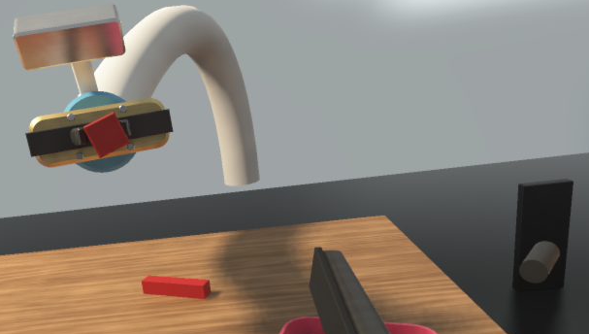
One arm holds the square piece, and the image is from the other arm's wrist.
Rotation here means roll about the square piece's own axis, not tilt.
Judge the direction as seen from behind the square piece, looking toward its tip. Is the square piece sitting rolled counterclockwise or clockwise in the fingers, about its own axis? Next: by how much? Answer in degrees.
17° clockwise
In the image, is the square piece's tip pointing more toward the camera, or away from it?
toward
